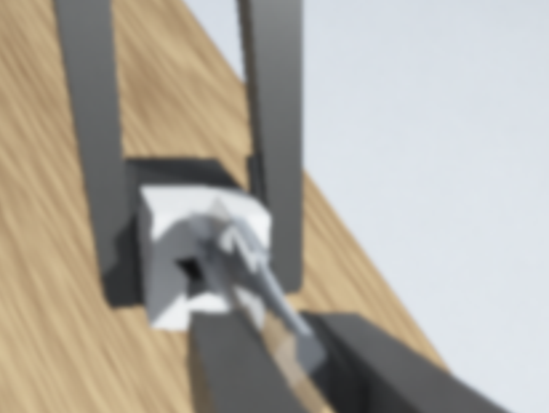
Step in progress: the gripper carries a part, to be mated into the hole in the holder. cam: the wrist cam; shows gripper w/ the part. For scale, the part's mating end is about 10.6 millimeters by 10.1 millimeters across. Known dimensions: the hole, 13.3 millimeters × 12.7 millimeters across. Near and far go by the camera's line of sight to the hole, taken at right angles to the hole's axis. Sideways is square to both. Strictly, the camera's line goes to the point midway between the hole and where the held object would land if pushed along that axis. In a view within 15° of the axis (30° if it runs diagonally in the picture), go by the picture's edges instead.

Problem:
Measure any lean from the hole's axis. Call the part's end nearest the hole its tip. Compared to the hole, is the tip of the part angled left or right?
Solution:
Right.

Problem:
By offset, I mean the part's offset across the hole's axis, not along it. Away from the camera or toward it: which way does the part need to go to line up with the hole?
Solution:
away

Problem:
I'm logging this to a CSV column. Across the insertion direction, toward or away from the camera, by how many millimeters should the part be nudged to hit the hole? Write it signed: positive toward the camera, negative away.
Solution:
-7

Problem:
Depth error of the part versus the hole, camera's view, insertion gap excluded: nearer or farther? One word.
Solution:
nearer

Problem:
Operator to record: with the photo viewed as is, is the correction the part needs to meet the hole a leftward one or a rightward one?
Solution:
Leftward

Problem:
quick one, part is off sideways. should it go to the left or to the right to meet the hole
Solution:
to the left

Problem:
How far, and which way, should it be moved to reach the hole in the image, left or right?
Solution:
5 mm left
